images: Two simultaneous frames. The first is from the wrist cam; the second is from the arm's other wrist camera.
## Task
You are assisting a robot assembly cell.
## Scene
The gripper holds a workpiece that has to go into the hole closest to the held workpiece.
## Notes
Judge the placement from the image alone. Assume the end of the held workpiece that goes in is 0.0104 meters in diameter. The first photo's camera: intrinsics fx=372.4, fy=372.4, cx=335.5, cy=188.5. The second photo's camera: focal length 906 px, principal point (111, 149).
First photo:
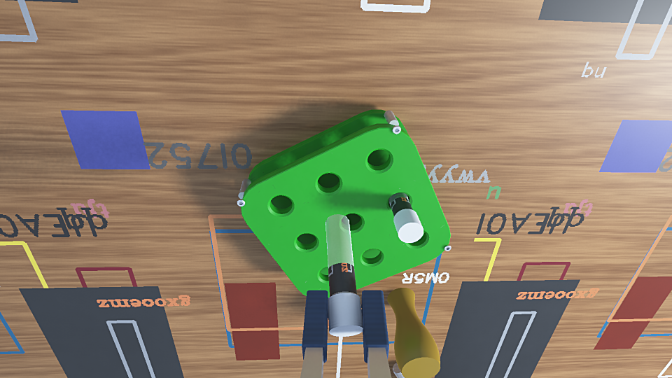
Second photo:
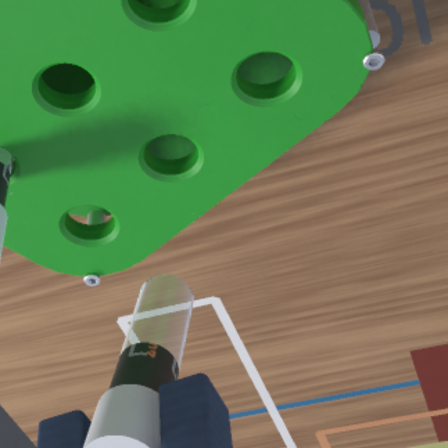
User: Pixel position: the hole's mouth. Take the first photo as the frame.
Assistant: (328, 184)
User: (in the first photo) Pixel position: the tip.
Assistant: (337, 220)
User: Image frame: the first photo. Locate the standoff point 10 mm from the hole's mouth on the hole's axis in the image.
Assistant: (329, 194)
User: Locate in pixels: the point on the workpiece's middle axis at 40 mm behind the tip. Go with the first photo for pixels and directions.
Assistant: (344, 309)
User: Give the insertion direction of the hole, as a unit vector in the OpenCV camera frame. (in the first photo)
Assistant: [-0.06, -0.51, 0.86]
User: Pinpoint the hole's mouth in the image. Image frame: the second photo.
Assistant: (171, 158)
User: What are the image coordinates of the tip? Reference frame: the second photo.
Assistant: (167, 295)
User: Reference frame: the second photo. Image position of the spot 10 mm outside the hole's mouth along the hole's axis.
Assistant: (171, 190)
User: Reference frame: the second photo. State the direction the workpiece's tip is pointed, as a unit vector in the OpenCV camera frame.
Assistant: [0.19, -0.38, 0.90]
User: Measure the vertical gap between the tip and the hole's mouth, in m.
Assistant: 0.036 m
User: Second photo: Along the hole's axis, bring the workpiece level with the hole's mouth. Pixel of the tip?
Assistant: (166, 168)
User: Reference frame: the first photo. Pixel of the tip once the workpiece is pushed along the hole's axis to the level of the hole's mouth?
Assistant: (332, 180)
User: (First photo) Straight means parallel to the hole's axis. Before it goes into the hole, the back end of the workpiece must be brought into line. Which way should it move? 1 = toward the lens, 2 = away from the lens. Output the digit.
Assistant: 1
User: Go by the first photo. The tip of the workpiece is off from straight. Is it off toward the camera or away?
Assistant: toward
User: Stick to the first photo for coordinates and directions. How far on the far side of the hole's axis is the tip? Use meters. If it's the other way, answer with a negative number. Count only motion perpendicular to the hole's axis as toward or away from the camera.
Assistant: -0.002
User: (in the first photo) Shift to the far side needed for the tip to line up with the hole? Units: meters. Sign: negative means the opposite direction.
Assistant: 0.002
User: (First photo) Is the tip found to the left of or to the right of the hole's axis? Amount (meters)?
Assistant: Right, 0.002 m
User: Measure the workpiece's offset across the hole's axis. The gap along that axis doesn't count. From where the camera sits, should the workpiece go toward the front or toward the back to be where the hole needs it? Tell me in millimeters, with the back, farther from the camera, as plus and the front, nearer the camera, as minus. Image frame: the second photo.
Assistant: -3 mm
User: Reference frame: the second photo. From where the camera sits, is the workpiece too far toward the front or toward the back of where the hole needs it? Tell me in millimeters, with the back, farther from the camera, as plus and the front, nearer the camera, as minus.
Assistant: +3 mm
